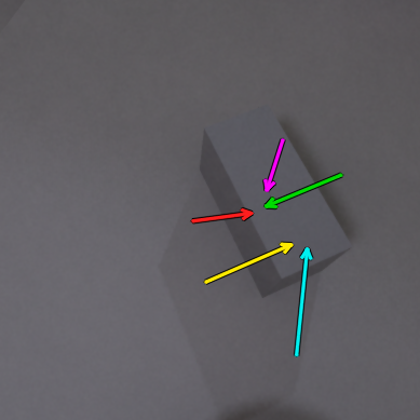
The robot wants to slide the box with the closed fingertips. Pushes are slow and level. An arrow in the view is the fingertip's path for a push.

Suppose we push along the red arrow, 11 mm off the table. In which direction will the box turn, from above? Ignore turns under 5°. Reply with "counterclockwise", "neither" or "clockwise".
neither

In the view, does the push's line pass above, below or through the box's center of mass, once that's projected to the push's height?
Through it

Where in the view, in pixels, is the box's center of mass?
(265, 202)

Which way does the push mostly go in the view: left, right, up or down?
right

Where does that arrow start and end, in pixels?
From (192, 221) to (251, 213)
